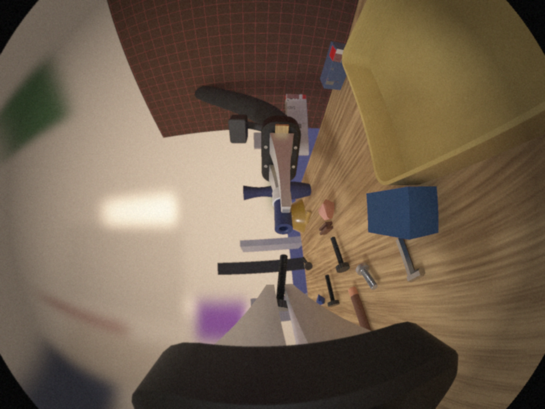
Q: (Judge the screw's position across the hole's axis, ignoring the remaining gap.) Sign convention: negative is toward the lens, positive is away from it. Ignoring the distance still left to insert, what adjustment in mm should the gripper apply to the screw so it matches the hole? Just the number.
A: -13.4
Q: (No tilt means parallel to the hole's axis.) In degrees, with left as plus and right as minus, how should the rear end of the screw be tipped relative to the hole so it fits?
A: -7°
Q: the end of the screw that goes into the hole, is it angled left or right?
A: right
